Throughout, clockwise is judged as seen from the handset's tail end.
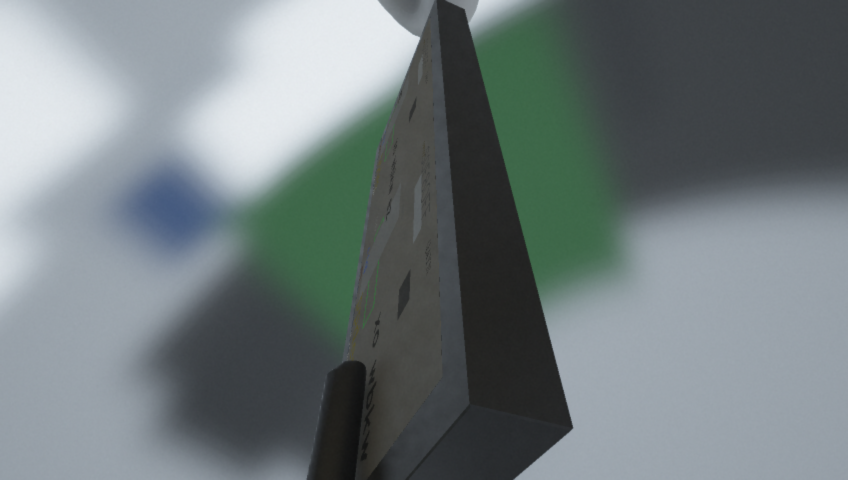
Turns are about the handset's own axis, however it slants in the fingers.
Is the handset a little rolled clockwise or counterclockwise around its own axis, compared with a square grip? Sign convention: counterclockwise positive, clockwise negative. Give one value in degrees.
-22
